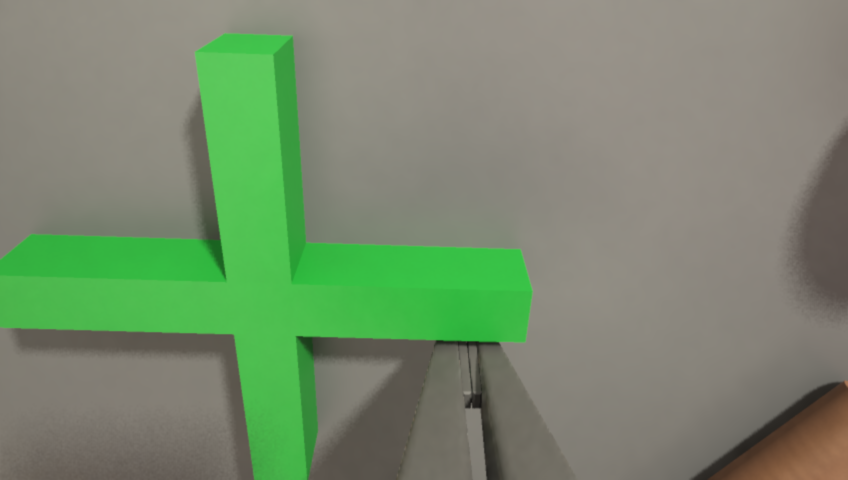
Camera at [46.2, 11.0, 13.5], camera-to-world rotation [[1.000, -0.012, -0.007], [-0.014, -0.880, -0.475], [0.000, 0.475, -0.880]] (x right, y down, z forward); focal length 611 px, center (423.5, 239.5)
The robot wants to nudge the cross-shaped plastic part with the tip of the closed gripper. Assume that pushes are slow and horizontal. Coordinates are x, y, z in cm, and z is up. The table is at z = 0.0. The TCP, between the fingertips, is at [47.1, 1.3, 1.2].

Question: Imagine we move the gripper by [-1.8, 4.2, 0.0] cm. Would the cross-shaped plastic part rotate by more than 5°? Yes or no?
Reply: Yes

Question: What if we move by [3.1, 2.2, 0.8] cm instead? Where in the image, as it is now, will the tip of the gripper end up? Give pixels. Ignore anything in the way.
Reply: [609, 287]
